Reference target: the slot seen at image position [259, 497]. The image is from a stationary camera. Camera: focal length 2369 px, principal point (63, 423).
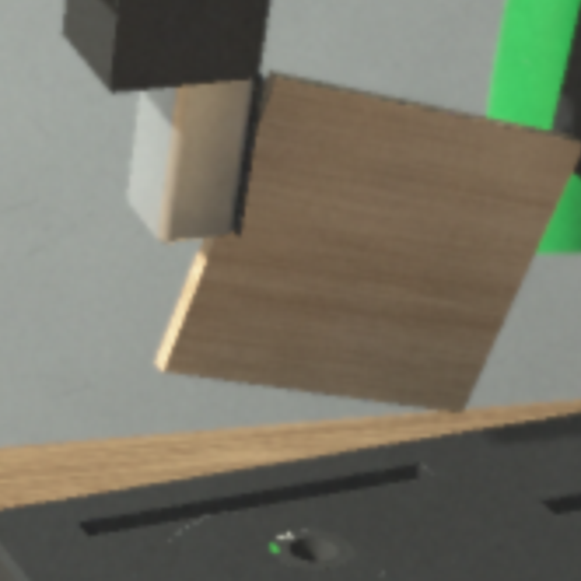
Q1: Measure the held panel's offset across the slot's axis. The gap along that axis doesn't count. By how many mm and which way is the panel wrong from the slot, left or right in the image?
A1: 7 mm right
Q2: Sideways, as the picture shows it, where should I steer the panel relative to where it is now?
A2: Further left
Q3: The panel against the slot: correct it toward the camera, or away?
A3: toward the camera
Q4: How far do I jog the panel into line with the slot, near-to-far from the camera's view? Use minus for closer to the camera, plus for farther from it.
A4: -16 mm
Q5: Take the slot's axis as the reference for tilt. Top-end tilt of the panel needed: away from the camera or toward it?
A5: The top end needs tilting 2.3° toward the camera.
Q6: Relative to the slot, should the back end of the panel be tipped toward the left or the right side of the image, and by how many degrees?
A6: Toward the left side, 17.5 degrees
